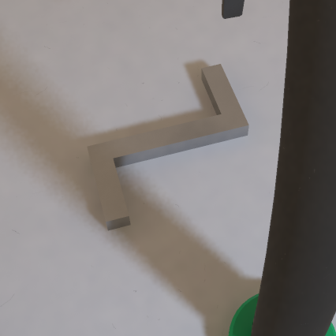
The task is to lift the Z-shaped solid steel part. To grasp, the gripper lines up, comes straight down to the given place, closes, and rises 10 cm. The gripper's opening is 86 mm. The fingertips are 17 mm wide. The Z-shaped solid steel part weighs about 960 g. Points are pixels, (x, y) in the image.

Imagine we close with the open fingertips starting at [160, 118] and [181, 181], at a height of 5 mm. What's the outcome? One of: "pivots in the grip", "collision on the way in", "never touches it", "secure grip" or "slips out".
secure grip
